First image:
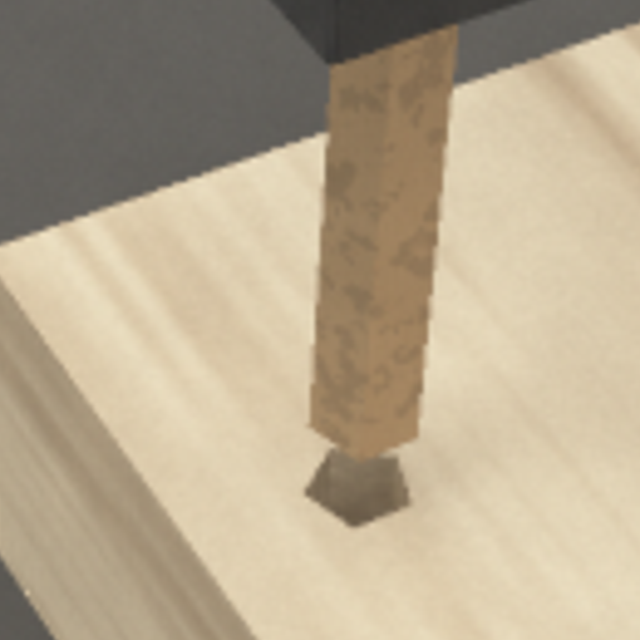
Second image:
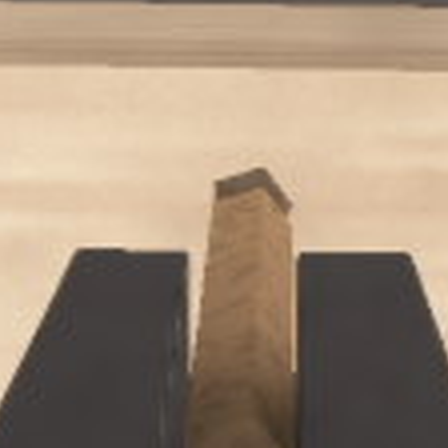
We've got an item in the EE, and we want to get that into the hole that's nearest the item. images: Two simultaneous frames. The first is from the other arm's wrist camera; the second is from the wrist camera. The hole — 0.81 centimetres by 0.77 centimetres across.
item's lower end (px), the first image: (364, 420)
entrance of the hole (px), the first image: (359, 486)
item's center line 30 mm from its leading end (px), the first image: (390, 100)
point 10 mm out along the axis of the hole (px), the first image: (366, 391)
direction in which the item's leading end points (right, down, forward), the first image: [-0.05, 0.68, 0.73]
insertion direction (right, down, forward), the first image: [-0.05, 0.68, 0.73]
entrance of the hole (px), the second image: (250, 206)
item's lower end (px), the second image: (248, 227)
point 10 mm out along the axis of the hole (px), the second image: (248, 236)
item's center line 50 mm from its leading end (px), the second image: (236, 436)
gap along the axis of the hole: 7.0 mm
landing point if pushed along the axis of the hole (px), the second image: (249, 206)
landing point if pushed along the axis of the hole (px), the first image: (359, 486)
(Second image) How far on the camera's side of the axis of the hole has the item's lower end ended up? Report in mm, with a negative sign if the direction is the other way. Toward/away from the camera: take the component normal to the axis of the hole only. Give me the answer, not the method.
0.0
